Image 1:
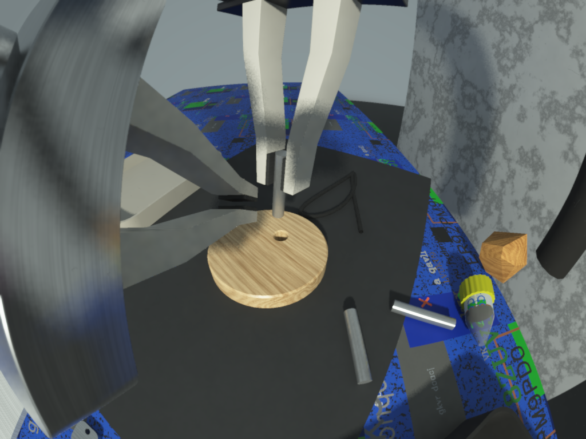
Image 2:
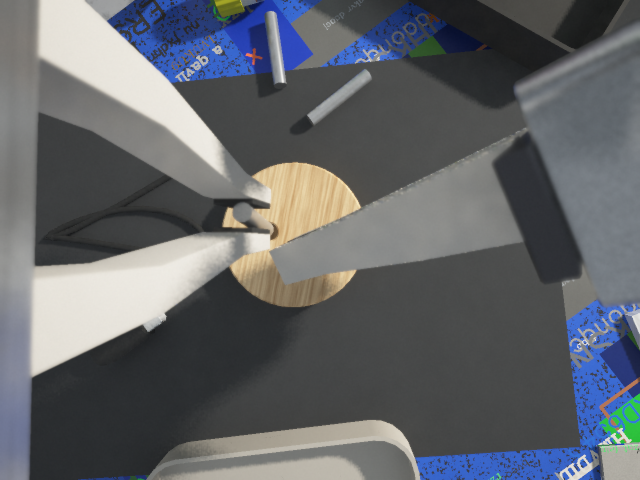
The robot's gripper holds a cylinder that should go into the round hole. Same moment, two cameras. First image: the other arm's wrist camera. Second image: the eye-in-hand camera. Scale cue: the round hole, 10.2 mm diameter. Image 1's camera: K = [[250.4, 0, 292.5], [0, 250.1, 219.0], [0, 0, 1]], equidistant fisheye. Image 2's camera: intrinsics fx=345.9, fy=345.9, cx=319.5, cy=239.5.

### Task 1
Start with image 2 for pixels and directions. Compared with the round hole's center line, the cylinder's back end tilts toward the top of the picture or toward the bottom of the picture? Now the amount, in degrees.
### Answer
up, 4.7°
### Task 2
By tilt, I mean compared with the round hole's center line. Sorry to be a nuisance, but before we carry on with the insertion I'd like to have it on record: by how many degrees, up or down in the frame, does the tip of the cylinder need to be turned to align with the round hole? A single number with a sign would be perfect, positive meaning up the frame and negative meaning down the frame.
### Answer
+4.7°
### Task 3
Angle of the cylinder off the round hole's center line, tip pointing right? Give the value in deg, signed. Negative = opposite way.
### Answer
0.9
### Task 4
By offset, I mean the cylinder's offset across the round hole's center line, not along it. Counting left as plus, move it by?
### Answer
2.4 mm
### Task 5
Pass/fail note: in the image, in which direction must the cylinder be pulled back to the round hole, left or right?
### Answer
Left
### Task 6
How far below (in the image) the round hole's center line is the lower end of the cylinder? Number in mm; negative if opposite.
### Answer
0.2
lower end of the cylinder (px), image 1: (277, 214)
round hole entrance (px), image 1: (280, 235)
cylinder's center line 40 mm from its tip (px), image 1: (281, 161)
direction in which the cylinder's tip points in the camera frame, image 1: [-0.09, 0.75, 0.66]
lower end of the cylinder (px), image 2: (266, 229)
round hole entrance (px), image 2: (269, 231)
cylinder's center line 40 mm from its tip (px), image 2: (245, 214)
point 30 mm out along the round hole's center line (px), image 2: (257, 228)
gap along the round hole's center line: 21.2 mm
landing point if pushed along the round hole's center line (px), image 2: (273, 232)
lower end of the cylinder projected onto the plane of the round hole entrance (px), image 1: (278, 237)
